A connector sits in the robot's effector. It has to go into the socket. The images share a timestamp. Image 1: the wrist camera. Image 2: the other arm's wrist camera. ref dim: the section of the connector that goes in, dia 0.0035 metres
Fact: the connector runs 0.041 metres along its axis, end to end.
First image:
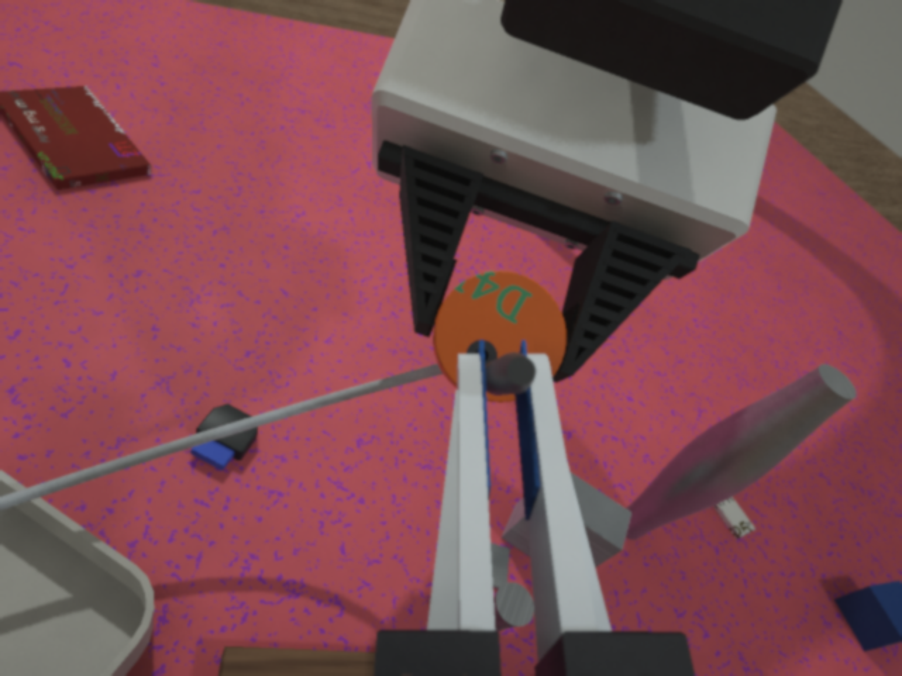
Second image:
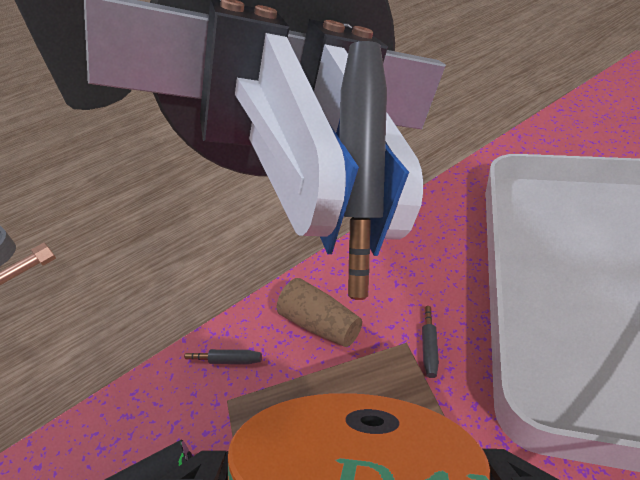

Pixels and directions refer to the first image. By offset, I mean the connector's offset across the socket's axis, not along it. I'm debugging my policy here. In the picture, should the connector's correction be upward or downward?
Upward

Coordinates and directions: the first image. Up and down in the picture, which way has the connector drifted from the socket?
Down

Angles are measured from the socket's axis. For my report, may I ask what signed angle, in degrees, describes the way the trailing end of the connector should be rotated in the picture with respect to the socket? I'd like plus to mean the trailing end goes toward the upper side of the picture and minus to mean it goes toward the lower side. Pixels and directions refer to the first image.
-1.9°

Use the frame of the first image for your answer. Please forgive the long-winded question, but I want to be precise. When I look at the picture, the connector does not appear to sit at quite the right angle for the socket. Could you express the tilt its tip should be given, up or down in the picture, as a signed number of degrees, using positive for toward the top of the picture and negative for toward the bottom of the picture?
+1.9°
